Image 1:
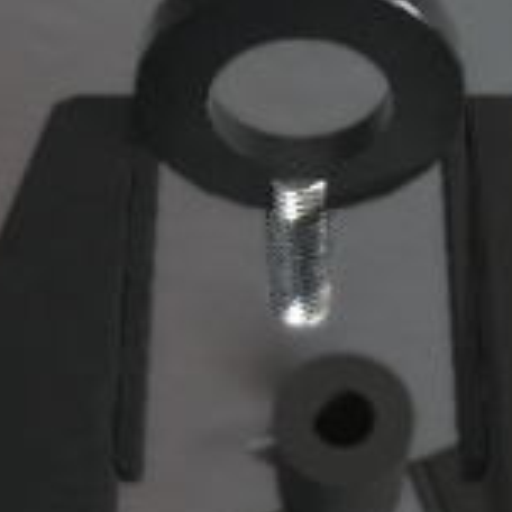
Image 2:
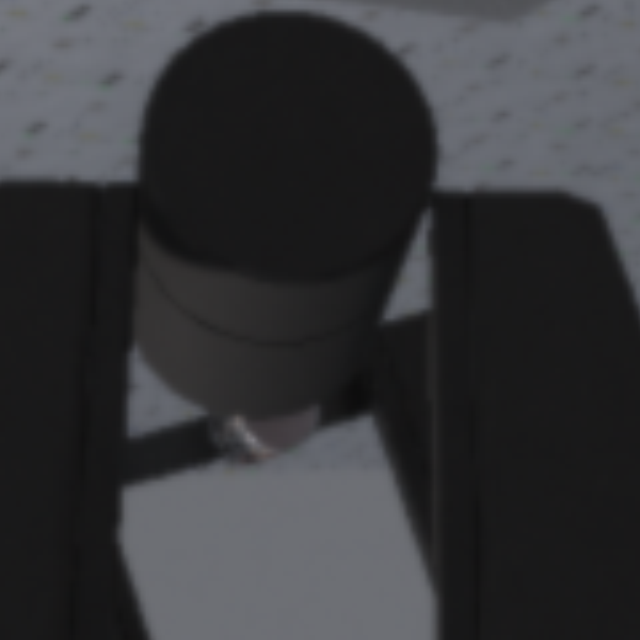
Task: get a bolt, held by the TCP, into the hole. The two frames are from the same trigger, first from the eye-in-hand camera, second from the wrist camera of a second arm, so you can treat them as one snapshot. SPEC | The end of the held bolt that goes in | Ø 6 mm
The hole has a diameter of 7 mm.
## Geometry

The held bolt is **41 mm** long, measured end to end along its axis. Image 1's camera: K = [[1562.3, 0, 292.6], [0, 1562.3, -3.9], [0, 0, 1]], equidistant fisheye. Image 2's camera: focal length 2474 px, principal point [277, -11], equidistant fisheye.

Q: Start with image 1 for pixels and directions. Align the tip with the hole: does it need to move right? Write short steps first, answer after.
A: Tip at [297, 301], hole at [343, 417]
Gap along the axis ≈ 30.4 mm
Pushed straight in, it lands at [299, 413]
Its miss has a component of 44.5 px left
Scale that way ≈ 9.22 px/mm
Offset = 44.5 / 9.22 = 4.8 mm
=> Yes
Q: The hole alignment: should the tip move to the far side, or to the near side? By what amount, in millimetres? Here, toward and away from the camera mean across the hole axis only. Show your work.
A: Image 1: tip at [297, 301], hole at [343, 417]
Image 2: tip at [278, 412], hole at [252, 297]
Let g be the gap along the axis, d the offset away from image 1's camera, and s the offset to the right in image 1
s ≈ -4.8 mm
In image 1 it looks 10.4 mm out along the axis: 0.33 g + 0.94 d + 0.04 s = 10.4
In image 2 it looks 7.7 mm out along the axis: 0.35 g - 0.79 d + 0.51 s = 7.7
Solving: g = 30.4 mm, d = 0.6 mm
=> Near side, 0.6 mm
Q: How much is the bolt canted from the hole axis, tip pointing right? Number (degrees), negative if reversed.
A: 0
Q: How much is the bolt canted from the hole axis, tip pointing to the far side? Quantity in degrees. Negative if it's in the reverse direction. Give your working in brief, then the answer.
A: If it were straight, the bolt would be seen about 24° from end-on
It's seen about 37° from end-on
Its tail end leans 37 - 24 = 13° to the far side, so its tip points to the near side
=> -13
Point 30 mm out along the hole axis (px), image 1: [350, 309]
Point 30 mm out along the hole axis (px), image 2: [218, 437]
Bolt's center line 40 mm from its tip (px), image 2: [198, 446]
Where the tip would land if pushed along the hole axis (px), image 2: [324, 267]
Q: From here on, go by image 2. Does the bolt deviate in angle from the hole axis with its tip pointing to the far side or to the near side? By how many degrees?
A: Near side, 11°
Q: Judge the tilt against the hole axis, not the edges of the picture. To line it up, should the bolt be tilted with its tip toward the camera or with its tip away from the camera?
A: Tilt it 11° with its tip away from the camera.
